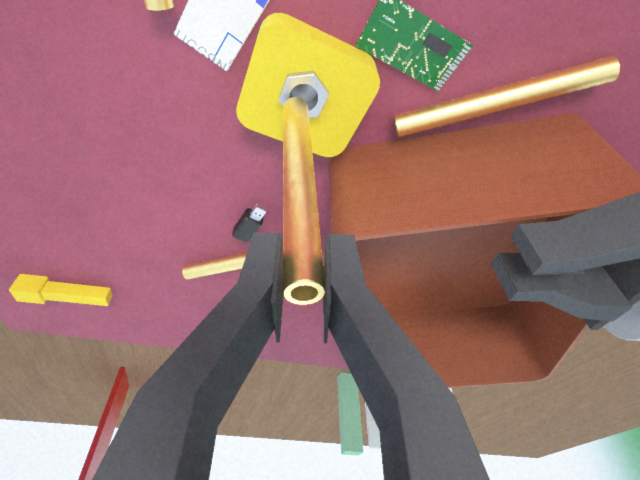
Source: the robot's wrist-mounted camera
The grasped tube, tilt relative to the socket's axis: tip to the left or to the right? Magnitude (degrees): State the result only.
left, 3°
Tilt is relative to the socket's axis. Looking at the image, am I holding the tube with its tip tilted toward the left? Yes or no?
Yes
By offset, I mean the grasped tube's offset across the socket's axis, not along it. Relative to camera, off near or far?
Far
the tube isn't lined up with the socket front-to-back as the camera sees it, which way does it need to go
forward, toward the camera
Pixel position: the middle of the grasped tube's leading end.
(295, 109)
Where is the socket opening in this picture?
(303, 98)
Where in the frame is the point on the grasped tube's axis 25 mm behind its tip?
(296, 134)
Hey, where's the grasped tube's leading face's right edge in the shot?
(308, 109)
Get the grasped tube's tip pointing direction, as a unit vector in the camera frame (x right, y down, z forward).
[-0.06, -0.73, 0.68]
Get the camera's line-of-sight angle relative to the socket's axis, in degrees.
26°
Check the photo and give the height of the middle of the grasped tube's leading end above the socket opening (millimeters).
4 mm
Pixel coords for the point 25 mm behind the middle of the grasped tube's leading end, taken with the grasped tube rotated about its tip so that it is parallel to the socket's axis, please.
(293, 134)
